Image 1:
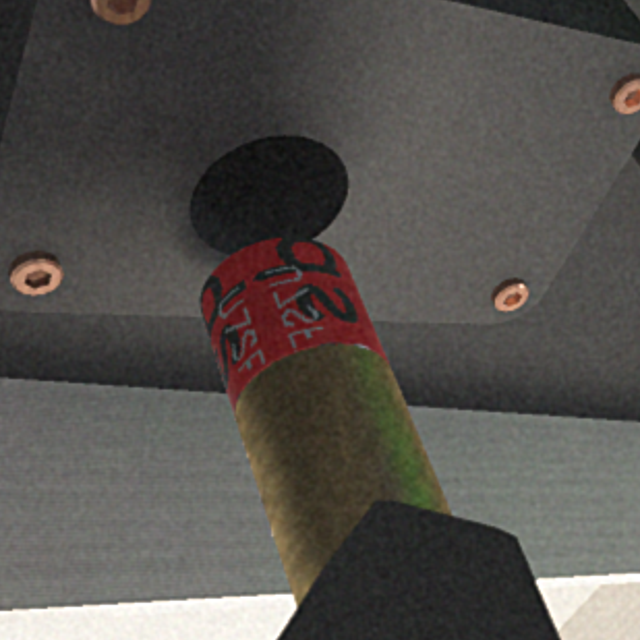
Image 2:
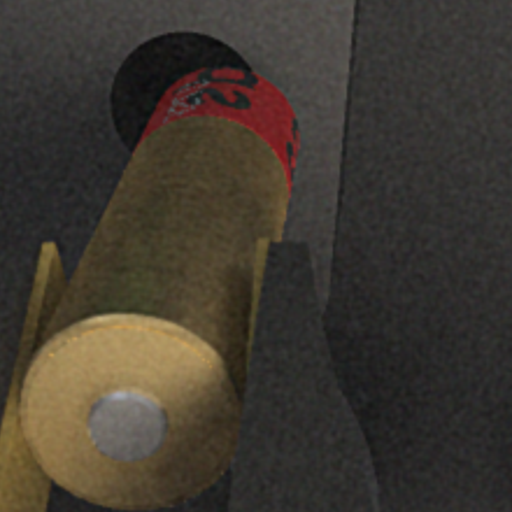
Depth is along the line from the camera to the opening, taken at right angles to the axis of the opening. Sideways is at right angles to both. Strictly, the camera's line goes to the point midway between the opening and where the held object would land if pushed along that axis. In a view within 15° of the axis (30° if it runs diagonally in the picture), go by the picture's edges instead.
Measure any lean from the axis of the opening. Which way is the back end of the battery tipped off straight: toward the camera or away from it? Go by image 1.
The back end is tipped toward the camera.
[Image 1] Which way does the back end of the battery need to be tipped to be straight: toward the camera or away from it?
The back end needs to be tipped away from the camera.
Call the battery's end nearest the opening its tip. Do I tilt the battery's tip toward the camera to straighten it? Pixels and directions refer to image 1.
Yes.
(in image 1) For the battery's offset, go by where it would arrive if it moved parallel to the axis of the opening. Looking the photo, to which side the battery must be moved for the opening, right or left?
Right
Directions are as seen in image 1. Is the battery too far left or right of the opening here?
left
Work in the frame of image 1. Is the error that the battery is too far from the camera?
Yes
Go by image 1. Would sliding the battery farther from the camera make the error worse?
Yes
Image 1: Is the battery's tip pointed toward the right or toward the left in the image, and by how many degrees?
Toward the right, 3.0°
